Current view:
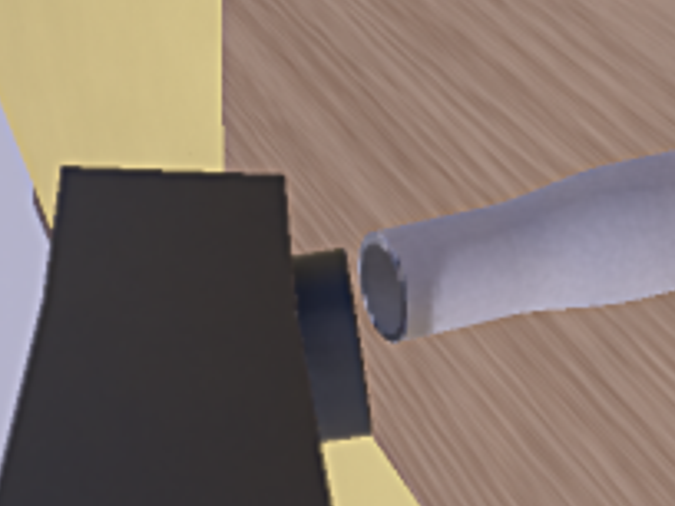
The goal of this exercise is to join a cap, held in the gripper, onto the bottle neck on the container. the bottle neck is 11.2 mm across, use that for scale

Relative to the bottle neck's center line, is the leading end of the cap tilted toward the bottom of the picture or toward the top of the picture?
Down
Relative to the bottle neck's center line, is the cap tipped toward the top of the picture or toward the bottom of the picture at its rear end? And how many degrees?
5° up
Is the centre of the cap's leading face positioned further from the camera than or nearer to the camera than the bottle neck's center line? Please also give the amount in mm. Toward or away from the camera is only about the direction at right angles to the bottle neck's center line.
3.6 mm nearer
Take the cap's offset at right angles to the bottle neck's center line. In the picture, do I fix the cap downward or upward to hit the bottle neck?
Fix it upward in the picture.
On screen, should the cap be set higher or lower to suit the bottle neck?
higher
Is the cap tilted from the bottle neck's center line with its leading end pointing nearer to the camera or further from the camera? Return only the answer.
Nearer
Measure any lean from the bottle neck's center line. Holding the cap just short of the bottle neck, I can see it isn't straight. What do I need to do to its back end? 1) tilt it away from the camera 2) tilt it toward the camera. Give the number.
2
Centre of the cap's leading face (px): (359, 341)
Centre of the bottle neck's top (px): (381, 288)
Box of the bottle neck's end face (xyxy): [357, 232, 407, 343]
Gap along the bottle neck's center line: 5.0 mm
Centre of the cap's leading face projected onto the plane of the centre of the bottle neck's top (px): (406, 329)
